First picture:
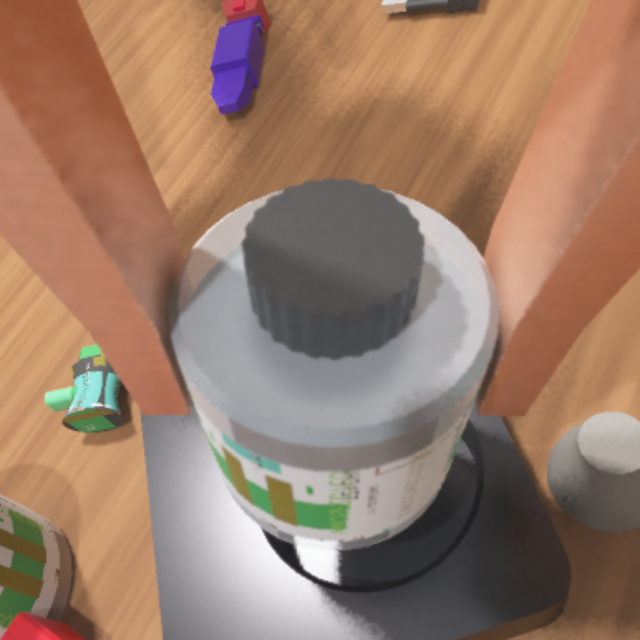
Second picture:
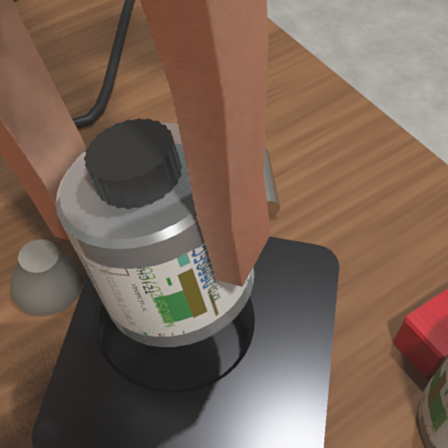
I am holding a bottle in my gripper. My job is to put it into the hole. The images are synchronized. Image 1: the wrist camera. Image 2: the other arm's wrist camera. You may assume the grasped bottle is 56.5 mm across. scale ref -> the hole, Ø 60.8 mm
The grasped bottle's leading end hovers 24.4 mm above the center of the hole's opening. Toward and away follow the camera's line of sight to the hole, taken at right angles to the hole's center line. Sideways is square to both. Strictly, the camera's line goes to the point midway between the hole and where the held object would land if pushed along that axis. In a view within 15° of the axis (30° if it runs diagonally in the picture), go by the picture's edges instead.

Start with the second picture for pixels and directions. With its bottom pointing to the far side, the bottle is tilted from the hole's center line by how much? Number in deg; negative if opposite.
-6

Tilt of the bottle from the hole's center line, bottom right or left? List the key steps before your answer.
Bottom at (180, 285)
50 mm back along its center line: (144, 191)
If it were straight, that would be at (180, 201)
The difference has a component of 36.5 px left
At about 3.12 px/mm, that's 36.5 / 3.12 = 11.7 mm
Its tail end leans asin(11.7 / 50) = 14° that way, so its bottom points right
Answer: Right

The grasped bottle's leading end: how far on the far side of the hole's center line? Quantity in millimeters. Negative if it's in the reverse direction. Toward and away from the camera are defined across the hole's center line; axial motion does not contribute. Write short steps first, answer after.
The second picture: bottom at (180, 285), hole at (174, 316)
The first picture: bottom at (333, 437), hole at (363, 470)
Let g be the gap along the axis, d the offset away from the second picture's camera, and s the offset to the right in the second picture
s ≈ 2.2 mm
In the second picture it looks 11.7 mm out along the axis: 0.49 g + 0.87 d - 0.01 s = 11.7
In the first picture it looks 10.6 mm out along the axis: 0.42 g - 0.91 d = 10.6
Solving: g = 24.5 mm, d = -0.3 mm
Answer: -0.3

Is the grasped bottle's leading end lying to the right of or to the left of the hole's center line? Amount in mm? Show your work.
Bottom at (180, 285), hole at (174, 316)
Gap along the axis ≈ 24.4 mm
Pushed straight in, it lands at (180, 317)
Its miss has a component of 5.5 px right
Scale that way ≈ 2.49 px/mm
Offset = 5.5 / 2.49 = 2.2 mm
Answer: Right, 2.2 mm

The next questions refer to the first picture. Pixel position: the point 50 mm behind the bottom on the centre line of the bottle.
(333, 314)

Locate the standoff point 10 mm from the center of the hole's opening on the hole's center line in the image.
(354, 456)

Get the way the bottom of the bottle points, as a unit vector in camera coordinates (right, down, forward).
[0.02, 0.54, 0.84]

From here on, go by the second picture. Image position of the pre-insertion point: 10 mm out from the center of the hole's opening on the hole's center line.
(174, 303)

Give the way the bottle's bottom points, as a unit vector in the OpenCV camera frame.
[0.21, 0.68, 0.71]

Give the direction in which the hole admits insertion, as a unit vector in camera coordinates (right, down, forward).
[-0.03, 0.61, 0.79]

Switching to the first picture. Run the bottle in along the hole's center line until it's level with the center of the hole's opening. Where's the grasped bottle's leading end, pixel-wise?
(355, 473)
